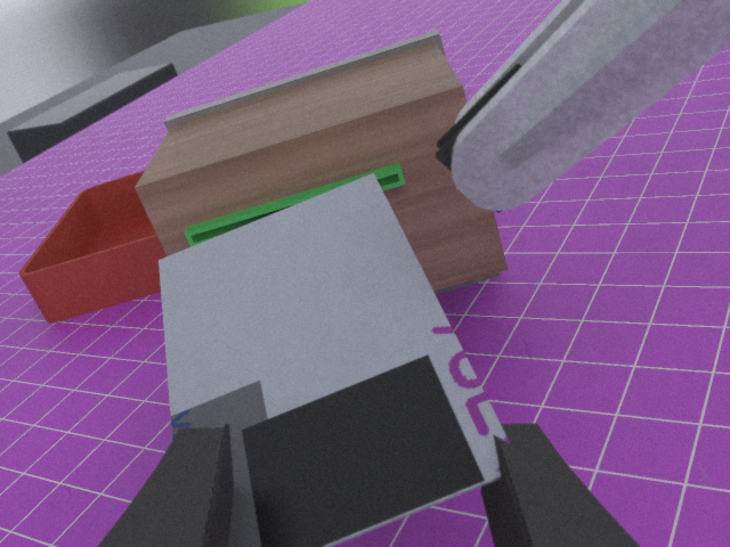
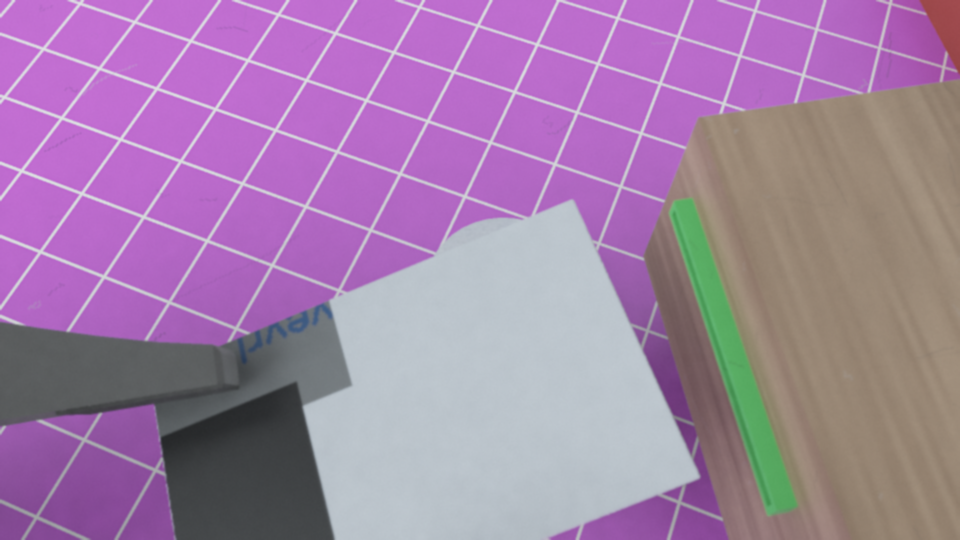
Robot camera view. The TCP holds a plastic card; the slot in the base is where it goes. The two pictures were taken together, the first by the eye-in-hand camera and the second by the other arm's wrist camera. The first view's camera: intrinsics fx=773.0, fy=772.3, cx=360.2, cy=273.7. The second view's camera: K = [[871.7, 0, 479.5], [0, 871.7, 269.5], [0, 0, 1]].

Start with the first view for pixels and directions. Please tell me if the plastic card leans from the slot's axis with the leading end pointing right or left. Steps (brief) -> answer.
Leading end at [266, 217]
50 mm back along its center line: [307, 367]
If it were straight, that would be at [247, 331]
The difference has a component of 65.1 px right
At about 5.58 px/mm, that's 65.1 / 5.58 = 11.7 mm
Its rear end leans asin(11.7 / 50) = 14° that way, so its leading end points left
=> Left

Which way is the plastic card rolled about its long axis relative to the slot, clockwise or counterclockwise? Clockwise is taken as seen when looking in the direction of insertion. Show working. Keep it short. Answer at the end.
Across its leading end, its midline runs from [164, 258] to [368, 176]
Matched to the slot, that would run from [163, 256] to [369, 178]
So it's rolled about 2° counterclockwise
=> Counterclockwise

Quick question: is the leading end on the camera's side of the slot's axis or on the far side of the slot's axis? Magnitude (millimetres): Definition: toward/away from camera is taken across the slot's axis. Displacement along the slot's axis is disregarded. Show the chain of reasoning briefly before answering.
The first view: leading end at [266, 217], slot at [294, 208]
The second view: leading end at [631, 326], slot at [717, 347]
Let g be the gap along the axis, d the offset away from the first view's camera, and s the offset to the right in the first view
s ≈ -6.3 mm
In the first view it looks 2.6 mm out along the axis: 0.39 g + 0.92 d + 0.04 s = 2.6
In the second view it looks 13.1 mm out along the axis: 0.94 g + 0.33 d + 0.05 s = 13.1
Solving: g = 15.5 mm, d = -3.5 mm
=> 3.5 mm to the camera's side

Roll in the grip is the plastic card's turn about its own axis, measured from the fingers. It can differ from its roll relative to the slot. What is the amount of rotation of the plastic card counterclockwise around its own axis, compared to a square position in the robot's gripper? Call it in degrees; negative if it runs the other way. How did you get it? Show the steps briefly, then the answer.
Across its leading end, its midline runs from [164, 258] to [368, 176]
Square in the fingers, that would run from [154, 231] to [372, 204]
So it's rolled about 18° counterclockwise
=> 18

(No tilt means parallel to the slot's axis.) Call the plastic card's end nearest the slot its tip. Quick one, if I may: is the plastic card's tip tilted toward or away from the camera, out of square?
Toward

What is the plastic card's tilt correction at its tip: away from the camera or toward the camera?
The tip needs 9° away from the camera.
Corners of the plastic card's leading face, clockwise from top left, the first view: [163, 257], [368, 174], [369, 177], [165, 260]
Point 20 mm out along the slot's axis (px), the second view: [606, 366]
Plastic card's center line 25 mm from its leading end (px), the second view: [494, 382]
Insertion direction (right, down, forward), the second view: [0.98, -0.15, 0.10]
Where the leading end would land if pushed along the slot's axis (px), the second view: [719, 312]
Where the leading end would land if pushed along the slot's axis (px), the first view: [270, 193]
